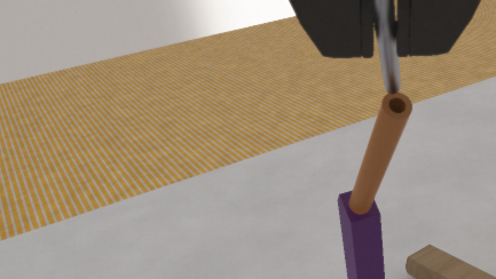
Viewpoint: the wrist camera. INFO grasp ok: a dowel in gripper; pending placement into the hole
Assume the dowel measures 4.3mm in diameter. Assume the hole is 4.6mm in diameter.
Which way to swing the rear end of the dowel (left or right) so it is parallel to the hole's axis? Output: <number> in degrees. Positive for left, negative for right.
-9

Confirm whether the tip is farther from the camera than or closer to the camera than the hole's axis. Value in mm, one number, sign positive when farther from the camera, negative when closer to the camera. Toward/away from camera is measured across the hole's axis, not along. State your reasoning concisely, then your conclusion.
Tip at x=392, y=85, hole at x=397, y=105
Gap along the axis ≈ 2.7 mm
Pushed straight in, it lands at x=390, y=92
Its miss has a component of 9.2 px farther from the camera
Scale that way ≈ 3.26 px/mm
Offset = 9.2 / 3.26 = 2.8 mm
=> 2.8

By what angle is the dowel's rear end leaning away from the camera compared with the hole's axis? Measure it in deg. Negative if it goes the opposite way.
-22
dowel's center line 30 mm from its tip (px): x=385, y=26
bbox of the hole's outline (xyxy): [388, 97, 405, 113]
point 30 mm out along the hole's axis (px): x=433, y=10
